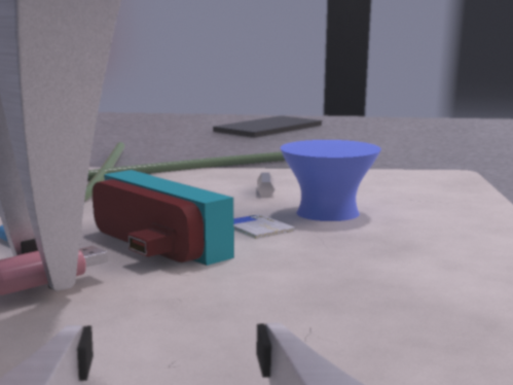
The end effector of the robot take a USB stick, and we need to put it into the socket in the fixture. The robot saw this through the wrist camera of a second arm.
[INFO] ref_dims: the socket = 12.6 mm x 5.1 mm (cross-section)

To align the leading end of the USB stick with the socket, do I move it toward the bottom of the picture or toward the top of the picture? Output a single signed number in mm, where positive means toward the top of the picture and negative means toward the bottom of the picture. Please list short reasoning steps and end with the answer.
Tip at [100, 253], socket at [137, 245]
Gap along the axis ≈ 18.5 mm
Pushed straight in, it lands at [137, 244]
Its miss has a component of 0.4 px toward the top of the picture
Scale that way ≈ 2.32 px/mm
Offset = 0.4 / 2.32 = 0.2 mm
Answer: -0.2
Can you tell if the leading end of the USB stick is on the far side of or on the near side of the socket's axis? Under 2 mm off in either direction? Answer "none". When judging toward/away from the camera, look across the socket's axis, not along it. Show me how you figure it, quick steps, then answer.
Tip at [100, 253], socket at [137, 245]
Gap along the axis ≈ 18.5 mm
Pushed straight in, it lands at [137, 244]
Its miss has a component of 0.1 px to the far side
Scale that way ≈ 1.21 px/mm
Offset = 0.1 / 1.21 = 0.1 mm
Answer: none
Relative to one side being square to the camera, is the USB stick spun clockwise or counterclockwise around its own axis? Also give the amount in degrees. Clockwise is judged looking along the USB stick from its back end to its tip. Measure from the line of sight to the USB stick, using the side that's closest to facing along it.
20° clockwise
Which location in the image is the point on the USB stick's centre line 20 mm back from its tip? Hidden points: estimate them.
[57, 263]
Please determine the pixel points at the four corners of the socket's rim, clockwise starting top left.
[128, 236], [145, 242], [145, 254], [129, 247]
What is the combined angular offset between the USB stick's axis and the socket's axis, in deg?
0
